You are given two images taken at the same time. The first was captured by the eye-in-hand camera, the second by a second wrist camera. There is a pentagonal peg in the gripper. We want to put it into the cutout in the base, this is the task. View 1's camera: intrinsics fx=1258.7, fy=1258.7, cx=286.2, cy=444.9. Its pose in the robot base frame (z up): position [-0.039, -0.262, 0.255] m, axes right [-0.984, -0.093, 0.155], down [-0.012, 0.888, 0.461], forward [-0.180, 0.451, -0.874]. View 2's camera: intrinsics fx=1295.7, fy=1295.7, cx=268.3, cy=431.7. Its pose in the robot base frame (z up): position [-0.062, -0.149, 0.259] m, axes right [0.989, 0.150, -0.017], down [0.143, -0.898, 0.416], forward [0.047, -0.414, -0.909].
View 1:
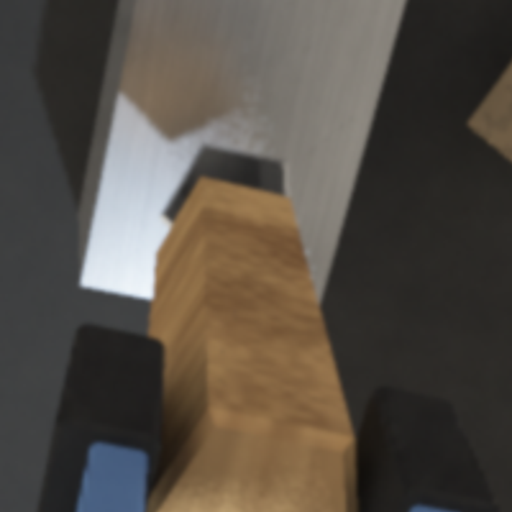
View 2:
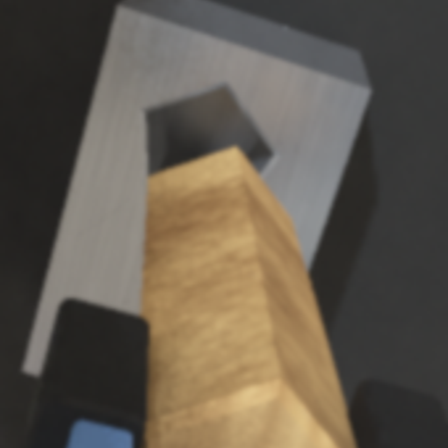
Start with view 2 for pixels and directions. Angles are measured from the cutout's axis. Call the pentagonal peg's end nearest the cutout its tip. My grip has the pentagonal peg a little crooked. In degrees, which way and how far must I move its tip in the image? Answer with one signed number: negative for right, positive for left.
-4.9°
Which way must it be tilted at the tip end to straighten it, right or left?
right
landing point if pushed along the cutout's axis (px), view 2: (222, 175)
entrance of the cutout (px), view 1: (232, 209)
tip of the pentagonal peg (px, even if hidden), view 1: (231, 244)
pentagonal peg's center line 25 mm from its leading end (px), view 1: (236, 299)
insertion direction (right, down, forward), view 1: [-0.15, -0.46, 0.87]
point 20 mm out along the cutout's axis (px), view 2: (195, 184)
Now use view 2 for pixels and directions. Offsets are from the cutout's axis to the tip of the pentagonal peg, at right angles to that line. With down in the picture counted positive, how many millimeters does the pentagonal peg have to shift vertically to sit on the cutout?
-3.3 mm
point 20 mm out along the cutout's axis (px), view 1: (246, 246)
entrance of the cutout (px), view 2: (203, 155)
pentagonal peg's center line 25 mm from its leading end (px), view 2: (219, 274)
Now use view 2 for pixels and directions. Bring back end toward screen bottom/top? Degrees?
Toward screen top, 1.7°
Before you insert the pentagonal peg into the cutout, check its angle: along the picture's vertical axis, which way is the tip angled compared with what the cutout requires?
Up
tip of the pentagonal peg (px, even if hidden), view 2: (213, 218)
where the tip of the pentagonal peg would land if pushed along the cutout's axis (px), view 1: (212, 193)
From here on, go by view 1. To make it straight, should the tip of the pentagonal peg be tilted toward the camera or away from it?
The tip should be tilted 3.0° toward the camera.
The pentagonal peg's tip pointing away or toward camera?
away
